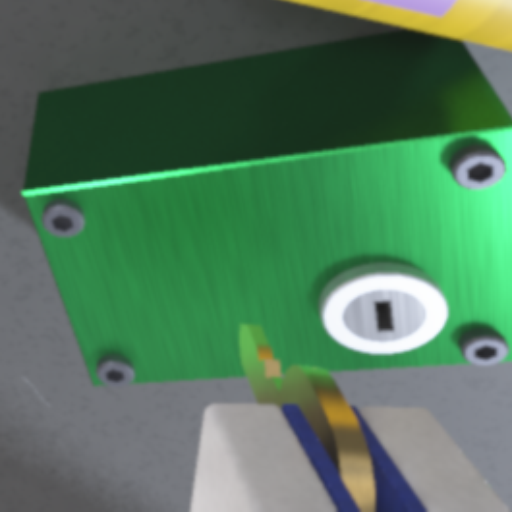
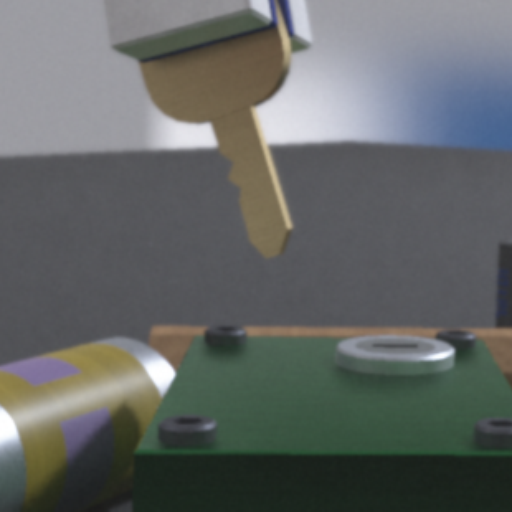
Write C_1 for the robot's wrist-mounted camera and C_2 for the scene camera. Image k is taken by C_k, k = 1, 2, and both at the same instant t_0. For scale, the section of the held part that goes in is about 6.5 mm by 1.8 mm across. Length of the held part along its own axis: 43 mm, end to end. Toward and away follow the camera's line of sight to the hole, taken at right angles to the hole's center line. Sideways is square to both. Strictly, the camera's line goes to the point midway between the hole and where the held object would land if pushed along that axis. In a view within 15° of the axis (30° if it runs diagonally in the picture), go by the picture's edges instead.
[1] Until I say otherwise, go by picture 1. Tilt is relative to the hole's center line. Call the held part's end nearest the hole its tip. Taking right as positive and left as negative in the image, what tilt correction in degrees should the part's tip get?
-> 10°
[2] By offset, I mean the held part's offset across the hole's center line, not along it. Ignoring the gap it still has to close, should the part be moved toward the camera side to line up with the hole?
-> No
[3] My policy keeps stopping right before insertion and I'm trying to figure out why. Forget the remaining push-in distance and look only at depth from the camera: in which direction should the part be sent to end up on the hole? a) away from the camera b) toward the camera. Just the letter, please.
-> a
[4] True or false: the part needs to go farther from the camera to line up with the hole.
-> True
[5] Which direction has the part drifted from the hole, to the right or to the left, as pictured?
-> It has drifted to the left.
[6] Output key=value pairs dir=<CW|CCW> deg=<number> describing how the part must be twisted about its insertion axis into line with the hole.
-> dir=CCW deg=19
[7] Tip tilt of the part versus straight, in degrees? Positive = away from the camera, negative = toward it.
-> +19°
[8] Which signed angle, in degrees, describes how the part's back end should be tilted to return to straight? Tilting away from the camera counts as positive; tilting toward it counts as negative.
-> +19°
